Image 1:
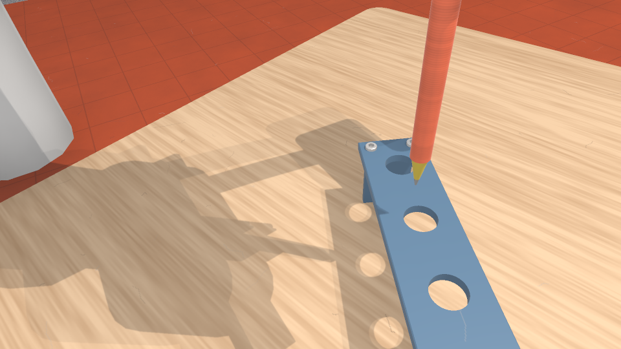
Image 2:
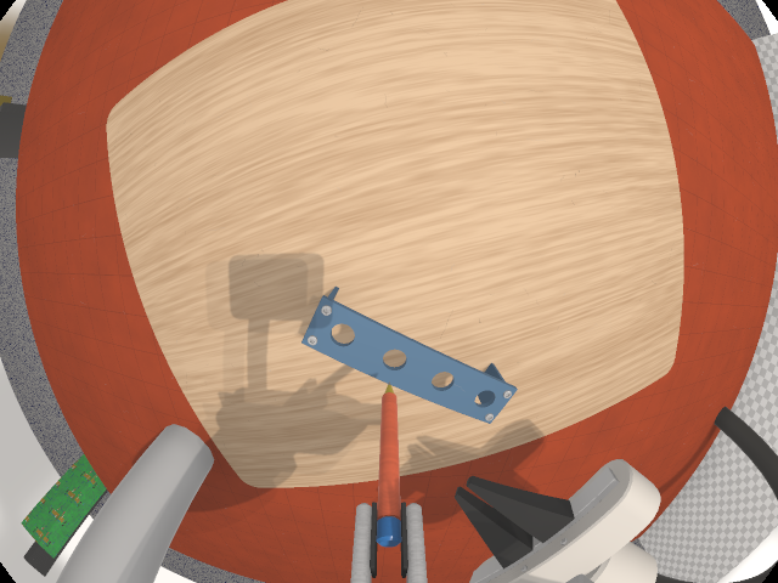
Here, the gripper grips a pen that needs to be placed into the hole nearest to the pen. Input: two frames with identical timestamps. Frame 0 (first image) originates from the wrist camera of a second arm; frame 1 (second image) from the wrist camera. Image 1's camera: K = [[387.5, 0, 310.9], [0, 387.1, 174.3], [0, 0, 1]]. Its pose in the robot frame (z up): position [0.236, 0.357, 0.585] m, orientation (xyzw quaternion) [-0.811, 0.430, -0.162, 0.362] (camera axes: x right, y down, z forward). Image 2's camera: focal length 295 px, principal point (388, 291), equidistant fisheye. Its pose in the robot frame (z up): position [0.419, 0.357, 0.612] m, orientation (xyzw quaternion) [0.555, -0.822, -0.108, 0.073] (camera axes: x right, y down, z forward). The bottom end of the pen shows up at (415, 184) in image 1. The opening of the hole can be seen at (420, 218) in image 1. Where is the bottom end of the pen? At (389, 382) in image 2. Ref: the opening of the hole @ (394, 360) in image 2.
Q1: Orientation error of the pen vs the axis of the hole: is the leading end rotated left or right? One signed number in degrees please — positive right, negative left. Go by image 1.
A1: 1
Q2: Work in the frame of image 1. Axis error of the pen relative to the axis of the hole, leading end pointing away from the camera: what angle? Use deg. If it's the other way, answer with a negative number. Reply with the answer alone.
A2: 1
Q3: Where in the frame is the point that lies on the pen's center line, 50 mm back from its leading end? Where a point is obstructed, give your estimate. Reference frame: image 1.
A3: (436, 61)
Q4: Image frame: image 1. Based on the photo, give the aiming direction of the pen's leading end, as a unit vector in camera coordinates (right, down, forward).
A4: [0.07, 0.72, 0.69]
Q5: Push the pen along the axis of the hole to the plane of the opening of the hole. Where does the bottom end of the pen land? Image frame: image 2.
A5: (389, 365)
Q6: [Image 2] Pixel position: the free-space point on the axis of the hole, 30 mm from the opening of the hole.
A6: (395, 389)
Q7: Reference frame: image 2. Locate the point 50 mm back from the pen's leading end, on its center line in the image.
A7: (389, 452)
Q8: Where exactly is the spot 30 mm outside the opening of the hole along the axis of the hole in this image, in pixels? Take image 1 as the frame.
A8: (433, 163)
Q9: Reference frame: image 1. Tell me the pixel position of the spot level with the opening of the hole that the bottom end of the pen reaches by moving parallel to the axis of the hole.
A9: (409, 217)
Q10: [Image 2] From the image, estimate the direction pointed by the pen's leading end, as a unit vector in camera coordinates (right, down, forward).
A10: [0.00, -0.28, 0.96]
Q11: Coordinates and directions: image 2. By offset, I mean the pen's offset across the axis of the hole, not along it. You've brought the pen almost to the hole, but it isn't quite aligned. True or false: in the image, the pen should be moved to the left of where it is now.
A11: False
